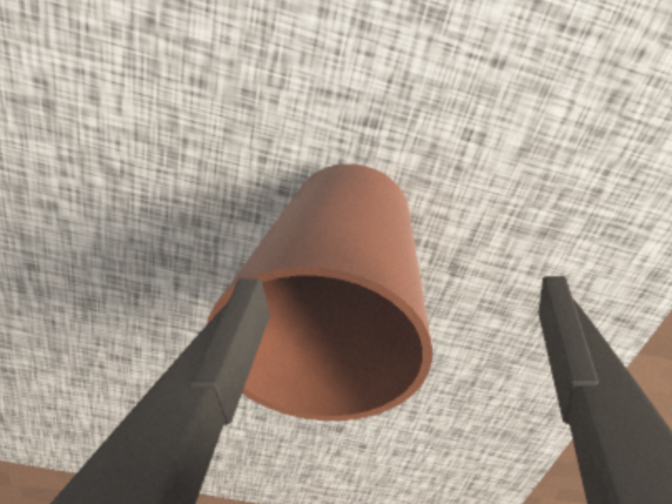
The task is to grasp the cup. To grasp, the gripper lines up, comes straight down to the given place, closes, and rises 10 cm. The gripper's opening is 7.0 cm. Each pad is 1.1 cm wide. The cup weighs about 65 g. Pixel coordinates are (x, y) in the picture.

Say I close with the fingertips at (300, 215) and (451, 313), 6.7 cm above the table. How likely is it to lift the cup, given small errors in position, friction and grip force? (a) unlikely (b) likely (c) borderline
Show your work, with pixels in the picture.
Way in: clear.
The fingers overlap it by 1.9 cm from their tips.
They meet a corner or a slope.
That's too steep for friction to hold.
Answer: a
